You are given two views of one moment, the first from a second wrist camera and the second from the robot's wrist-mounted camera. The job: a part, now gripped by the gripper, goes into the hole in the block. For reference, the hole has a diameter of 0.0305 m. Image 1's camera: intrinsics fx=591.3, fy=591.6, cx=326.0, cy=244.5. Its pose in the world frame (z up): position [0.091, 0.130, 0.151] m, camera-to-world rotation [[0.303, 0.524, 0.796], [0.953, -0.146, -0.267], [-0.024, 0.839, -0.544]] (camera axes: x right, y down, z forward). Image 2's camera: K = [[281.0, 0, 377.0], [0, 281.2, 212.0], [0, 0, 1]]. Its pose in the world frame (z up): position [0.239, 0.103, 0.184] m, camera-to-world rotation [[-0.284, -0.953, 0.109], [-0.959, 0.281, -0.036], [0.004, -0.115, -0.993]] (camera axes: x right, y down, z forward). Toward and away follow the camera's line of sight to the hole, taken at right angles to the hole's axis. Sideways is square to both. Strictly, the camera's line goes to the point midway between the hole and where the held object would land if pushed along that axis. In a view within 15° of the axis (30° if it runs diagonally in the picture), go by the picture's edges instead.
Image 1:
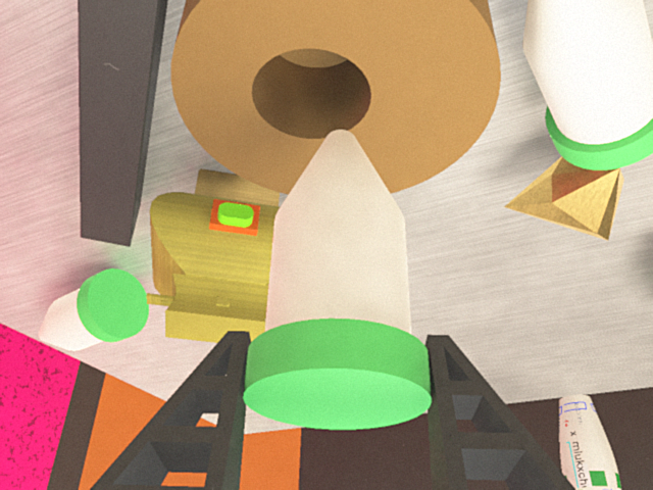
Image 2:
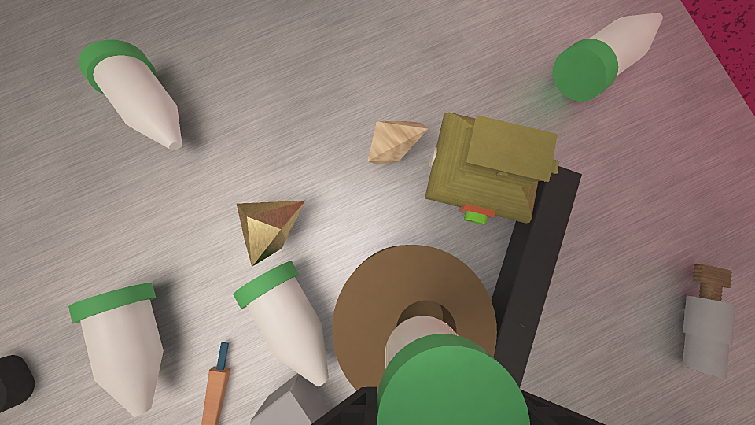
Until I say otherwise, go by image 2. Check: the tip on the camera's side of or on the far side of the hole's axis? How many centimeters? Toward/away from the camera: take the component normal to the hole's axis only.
0.56 cm to the camera's side

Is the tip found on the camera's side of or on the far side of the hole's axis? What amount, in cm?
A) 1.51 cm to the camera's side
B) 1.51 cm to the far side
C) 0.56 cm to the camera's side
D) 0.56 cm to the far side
C

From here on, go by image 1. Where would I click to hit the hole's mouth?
(311, 97)

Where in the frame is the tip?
(340, 140)

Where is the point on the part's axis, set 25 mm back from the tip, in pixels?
(339, 222)

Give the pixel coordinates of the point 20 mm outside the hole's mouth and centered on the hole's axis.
(308, 156)

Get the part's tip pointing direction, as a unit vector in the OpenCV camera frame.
[0.02, -0.84, 0.54]

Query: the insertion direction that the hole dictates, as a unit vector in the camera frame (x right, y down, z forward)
[0.02, -0.84, 0.54]

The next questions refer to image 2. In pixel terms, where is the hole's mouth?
(426, 331)

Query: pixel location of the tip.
(414, 334)

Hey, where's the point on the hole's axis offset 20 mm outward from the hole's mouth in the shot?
(434, 345)

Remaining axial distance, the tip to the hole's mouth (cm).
1.23 cm

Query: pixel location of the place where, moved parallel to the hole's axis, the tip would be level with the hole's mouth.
(411, 326)

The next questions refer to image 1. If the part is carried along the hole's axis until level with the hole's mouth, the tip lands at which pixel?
(341, 104)
